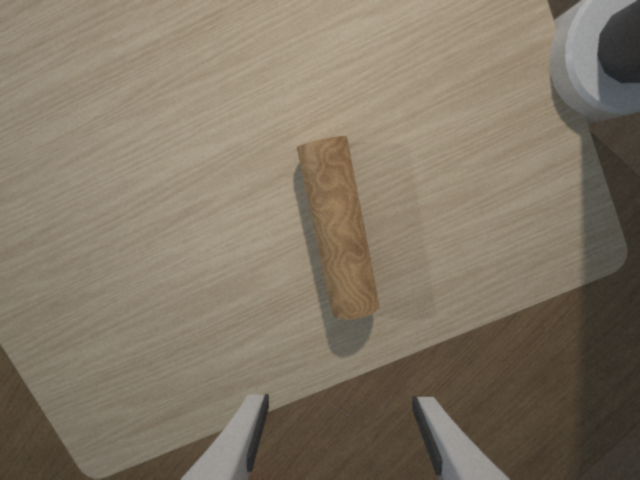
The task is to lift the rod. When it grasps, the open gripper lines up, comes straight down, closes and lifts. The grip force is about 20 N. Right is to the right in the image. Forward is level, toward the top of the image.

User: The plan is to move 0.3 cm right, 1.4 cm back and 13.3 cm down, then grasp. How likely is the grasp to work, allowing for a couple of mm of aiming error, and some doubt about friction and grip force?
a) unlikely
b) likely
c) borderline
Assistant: a

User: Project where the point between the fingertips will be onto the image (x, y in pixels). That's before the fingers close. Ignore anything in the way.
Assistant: (338, 311)

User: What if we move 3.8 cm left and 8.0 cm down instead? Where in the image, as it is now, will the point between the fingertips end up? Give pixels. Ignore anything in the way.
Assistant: (274, 320)

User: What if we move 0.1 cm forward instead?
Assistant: (340, 398)

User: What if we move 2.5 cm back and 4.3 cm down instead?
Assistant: (337, 393)
